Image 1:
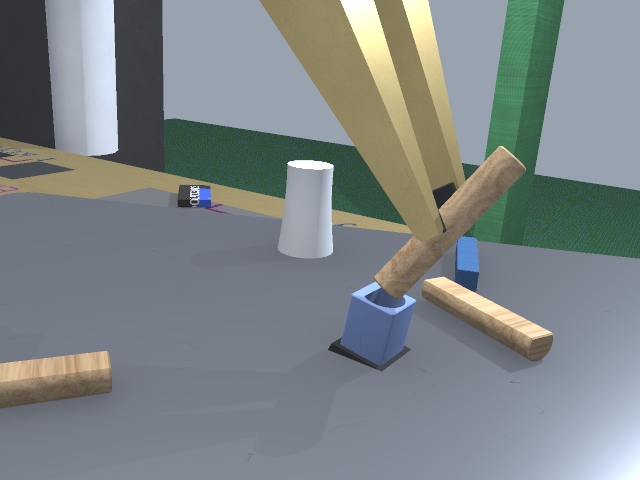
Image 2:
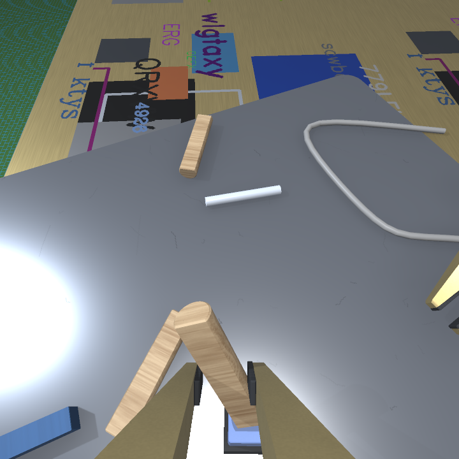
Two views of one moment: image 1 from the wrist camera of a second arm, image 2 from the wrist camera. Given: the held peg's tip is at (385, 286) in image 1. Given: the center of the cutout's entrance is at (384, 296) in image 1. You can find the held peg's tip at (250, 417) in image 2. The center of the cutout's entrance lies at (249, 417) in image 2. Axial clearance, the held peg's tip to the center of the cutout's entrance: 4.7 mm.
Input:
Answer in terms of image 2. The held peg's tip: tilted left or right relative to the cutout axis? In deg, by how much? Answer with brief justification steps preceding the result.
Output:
Tip at (250, 417)
50 mm back along its center line: (210, 347)
If it were straight, that would be at (261, 398)
The difference has a component of 49.4 px left
At about 2.73 px/mm, that's 49.4 / 2.73 = 18.1 mm
Its tail end leans asin(18.1 / 50) = 21° that way, so its tip points right
Answer: right, 21°
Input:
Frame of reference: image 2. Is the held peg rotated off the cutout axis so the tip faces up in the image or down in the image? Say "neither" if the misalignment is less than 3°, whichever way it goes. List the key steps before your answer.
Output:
Tip at (250, 417)
50 mm back along its center line: (210, 347)
If it were straight, that would be at (261, 398)
The difference has a component of 54.8 px up in the image
At about 2.95 px/mm, that's 54.8 / 2.95 = 18.6 mm
Its tail end leans asin(18.6 / 50) = 22° that way, so its tip points down in the image
Answer: down
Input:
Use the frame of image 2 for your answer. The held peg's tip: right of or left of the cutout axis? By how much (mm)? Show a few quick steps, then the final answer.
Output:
Tip at (250, 417), cutout at (249, 417)
Gap along the axis ≈ 4.7 mm
Pushed straight in, it lands at (250, 418)
Its miss has a component of 1.1 px right
Scale that way ≈ 2.08 px/mm
Offset = 1.1 / 2.08 = 0.5 mm
Answer: right, 0.5 mm
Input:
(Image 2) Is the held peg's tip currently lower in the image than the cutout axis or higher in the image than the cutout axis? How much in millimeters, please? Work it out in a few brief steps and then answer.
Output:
Tip at (250, 417), cutout at (249, 417)
Gap along the axis ≈ 4.7 mm
Pushed straight in, it lands at (250, 418)
Its miss has a component of 1.1 px down in the image
Scale that way ≈ 2.45 px/mm
Offset = 1.1 / 2.45 = 0.4 mm
Answer: lower, 0.4 mm
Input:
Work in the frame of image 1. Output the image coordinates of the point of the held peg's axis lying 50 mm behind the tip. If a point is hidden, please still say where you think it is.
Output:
(476, 192)
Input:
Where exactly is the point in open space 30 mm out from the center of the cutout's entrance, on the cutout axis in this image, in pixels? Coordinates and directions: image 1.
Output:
(401, 227)
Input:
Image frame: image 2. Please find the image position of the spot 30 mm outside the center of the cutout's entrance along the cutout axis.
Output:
(254, 408)
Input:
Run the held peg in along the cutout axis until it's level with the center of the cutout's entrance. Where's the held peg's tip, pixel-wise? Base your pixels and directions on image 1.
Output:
(382, 296)
